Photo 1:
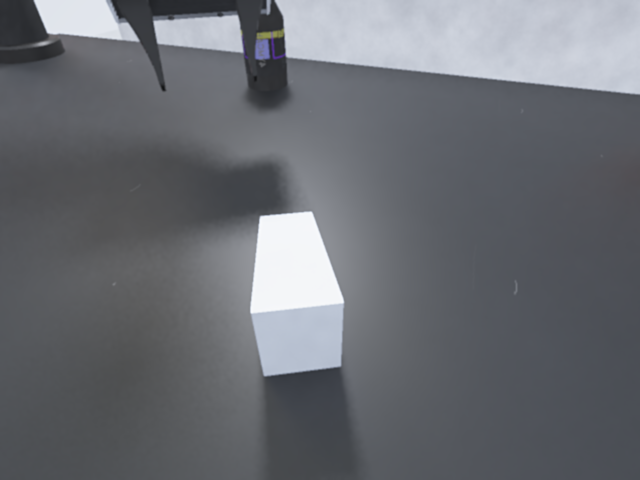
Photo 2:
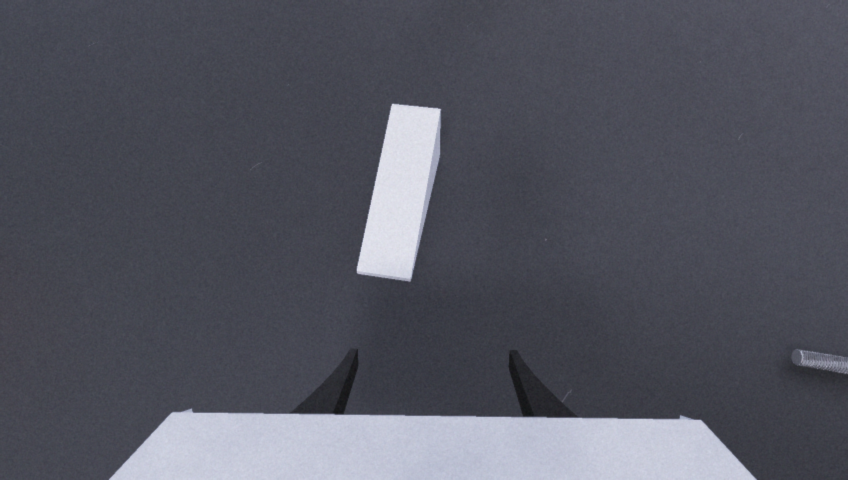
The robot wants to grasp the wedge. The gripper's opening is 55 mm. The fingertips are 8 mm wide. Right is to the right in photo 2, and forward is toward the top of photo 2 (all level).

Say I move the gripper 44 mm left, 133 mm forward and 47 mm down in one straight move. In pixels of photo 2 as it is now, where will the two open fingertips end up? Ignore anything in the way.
[317, 183] and [404, 183]

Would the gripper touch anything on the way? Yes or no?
Yes

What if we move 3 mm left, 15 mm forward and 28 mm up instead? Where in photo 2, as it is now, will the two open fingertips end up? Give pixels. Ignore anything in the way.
[340, 283] and [505, 284]

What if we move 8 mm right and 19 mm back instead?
[375, 408] and [537, 411]
